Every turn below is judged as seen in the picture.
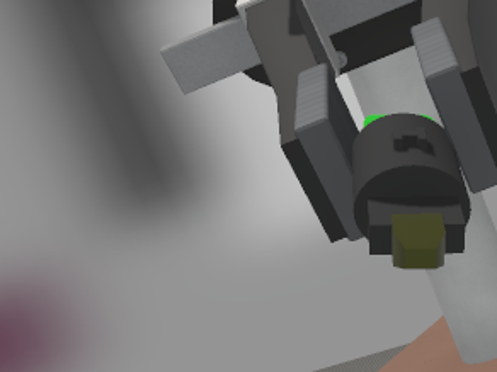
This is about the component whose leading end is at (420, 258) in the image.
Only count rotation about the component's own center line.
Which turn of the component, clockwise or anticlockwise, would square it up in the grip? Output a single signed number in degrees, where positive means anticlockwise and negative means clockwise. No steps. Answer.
23.1
